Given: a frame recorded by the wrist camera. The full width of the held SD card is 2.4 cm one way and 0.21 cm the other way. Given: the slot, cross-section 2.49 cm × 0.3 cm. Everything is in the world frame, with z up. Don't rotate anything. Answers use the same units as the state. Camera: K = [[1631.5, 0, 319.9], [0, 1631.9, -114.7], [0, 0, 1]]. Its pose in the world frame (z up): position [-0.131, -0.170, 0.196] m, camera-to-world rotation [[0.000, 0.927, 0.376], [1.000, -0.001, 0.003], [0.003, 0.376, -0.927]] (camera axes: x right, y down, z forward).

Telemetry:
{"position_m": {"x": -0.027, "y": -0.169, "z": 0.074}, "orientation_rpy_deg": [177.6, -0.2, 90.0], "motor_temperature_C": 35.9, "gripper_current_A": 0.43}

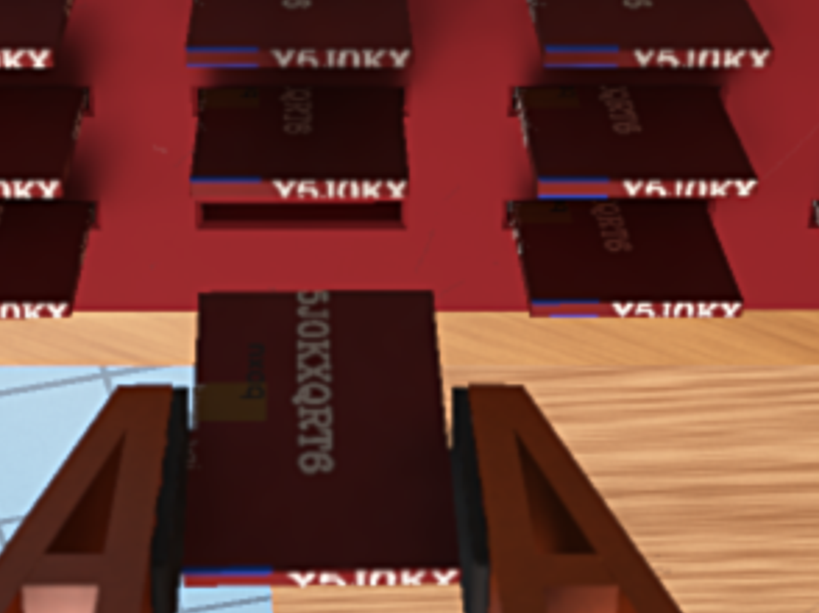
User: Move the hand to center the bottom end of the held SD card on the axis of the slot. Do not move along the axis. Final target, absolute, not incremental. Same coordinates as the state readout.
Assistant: {"x": -0.016, "y": -0.171, "z": 0.074}
